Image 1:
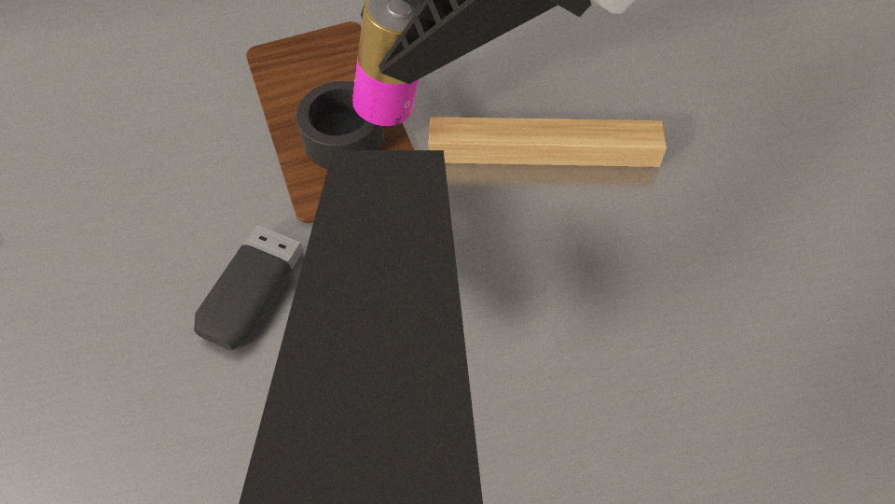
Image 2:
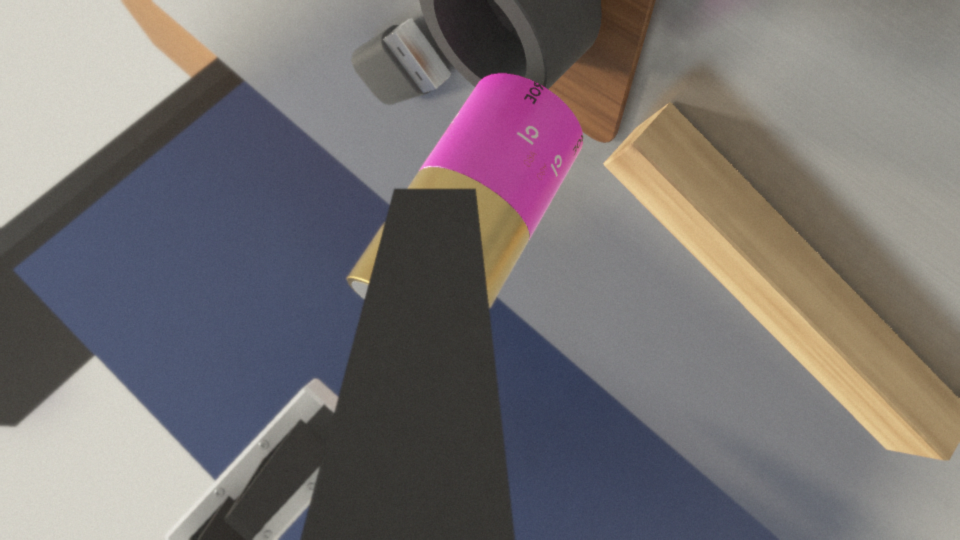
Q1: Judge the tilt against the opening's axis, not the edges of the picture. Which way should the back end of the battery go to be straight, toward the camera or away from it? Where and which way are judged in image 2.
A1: Away from the camera, by 5°.
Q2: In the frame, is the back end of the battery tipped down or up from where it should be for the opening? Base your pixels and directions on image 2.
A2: down
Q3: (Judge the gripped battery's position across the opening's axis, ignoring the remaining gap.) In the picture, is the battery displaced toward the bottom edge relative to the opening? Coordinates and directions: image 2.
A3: Yes
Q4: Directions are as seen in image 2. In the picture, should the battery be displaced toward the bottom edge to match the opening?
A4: No
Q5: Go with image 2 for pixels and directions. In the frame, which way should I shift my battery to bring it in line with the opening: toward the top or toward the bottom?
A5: top
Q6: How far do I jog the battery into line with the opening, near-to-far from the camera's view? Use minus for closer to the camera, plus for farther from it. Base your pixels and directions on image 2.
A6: +2.9 mm
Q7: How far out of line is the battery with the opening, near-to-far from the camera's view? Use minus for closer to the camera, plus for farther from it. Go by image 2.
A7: -2.9 mm
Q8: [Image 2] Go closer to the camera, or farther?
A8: Farther.
